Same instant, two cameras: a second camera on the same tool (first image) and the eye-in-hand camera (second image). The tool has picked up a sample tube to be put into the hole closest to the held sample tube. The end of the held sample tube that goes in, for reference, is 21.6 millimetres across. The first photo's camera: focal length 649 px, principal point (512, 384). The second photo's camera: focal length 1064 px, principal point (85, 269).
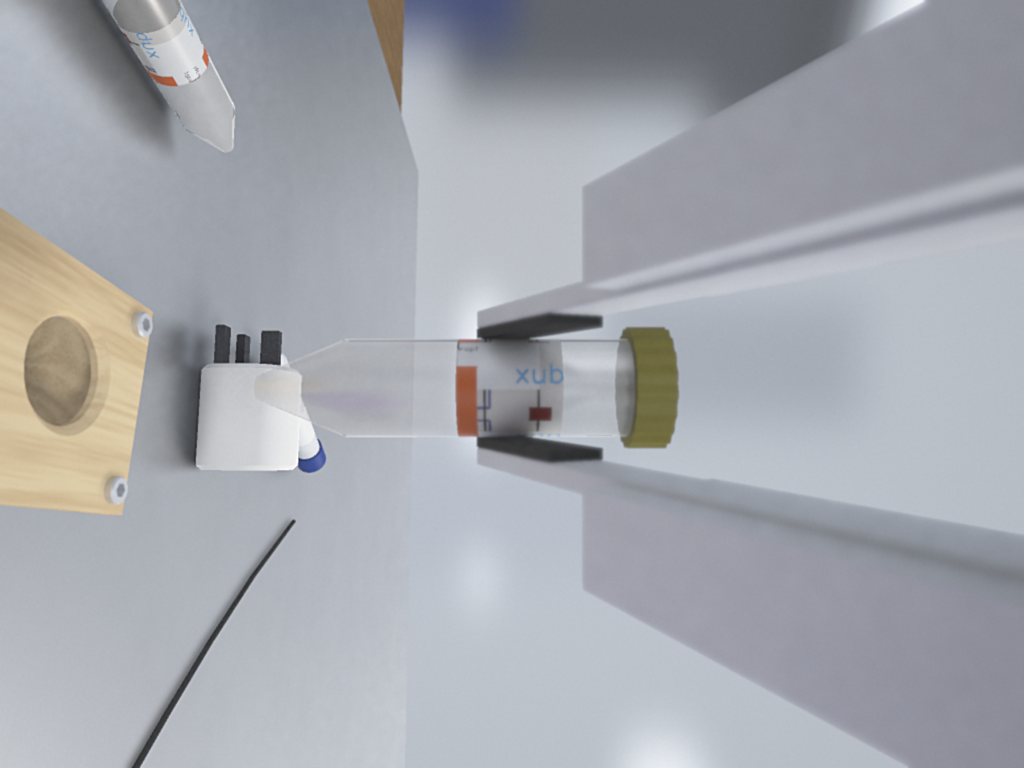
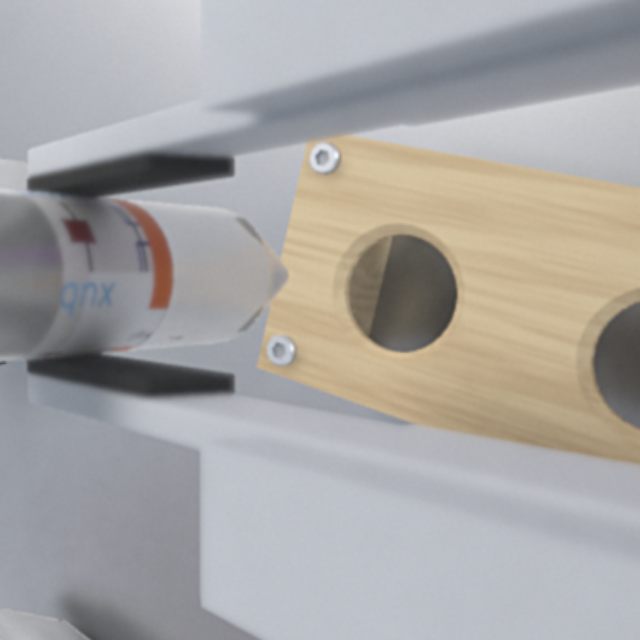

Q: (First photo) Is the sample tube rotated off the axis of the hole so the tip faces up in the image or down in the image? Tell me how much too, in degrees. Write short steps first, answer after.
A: Tip at (258, 387)
50 mm back along its center line: (485, 387)
If it were straight, that would be at (485, 389)
The difference has a component of 2.2 px up in the image
At about 4.51 px/mm, that's 2.2 / 4.51 = 0.5 mm
Its back end leans asin(0.5 / 50) = 1° that way, so its tip points down in the image
Final answer: down, 1°
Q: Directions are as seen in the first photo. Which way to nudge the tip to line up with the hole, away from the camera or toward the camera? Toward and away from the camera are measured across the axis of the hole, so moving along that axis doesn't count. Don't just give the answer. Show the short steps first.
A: The first photo: tip at (258, 387), hole at (71, 371)
The second photo: tip at (274, 275), hole at (395, 293)
Let g be the gap along the axis, d the offset away from the first photo's camera, and s the offset downward in the first photo
s ≈ 3.3 mm
In the first photo it looks 34.1 mm out along the axis: 0.83 g + 0.55 d - 0.01 s = 34.1
In the second photo it looks 20.0 mm out along the axis: 0.42 g + 0.91 d - 0.01 s = 20.0
Solving: g = 38.2 mm, d = 4.4 mm
Final answer: toward
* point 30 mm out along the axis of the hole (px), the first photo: (213, 372)
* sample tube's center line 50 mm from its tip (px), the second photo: (85, 275)
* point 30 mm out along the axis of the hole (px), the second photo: (320, 294)
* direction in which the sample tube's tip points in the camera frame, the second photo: [0.66, 0.00, 0.75]
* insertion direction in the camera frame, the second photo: [0.66, 0.01, 0.75]
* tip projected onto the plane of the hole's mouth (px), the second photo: (374, 277)
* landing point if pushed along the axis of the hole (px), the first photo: (85, 386)
